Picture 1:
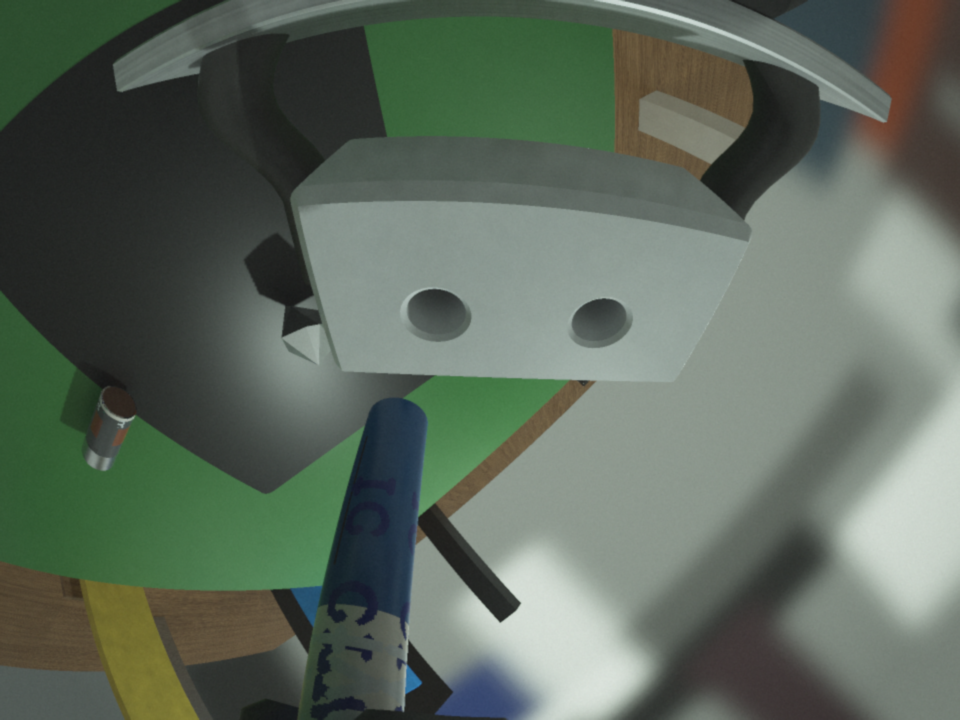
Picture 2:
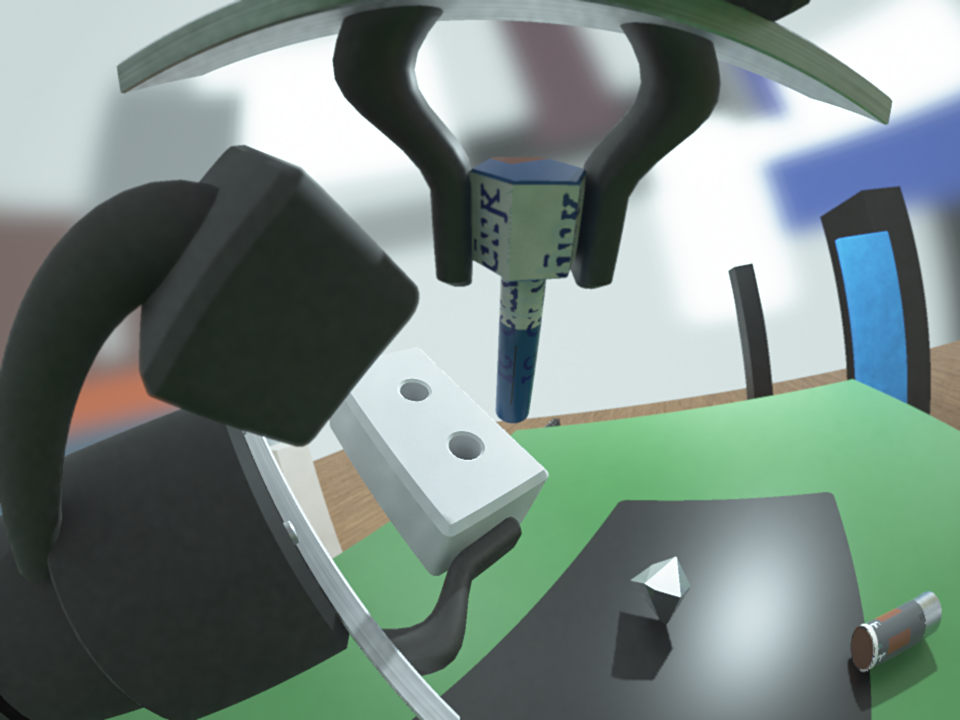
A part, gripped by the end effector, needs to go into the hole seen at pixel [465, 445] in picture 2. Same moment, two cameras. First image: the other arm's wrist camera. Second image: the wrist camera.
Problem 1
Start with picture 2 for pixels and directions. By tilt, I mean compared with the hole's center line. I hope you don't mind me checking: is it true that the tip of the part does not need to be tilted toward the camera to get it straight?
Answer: No
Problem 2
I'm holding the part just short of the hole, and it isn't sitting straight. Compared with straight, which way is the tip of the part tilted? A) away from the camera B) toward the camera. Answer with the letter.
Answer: A
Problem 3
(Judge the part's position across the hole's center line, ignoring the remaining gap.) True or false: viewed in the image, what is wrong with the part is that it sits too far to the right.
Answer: True
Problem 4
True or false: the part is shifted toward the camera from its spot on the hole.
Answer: False
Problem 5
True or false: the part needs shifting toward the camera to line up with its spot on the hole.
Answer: True
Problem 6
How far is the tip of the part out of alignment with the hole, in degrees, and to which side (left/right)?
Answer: 10 degrees, right
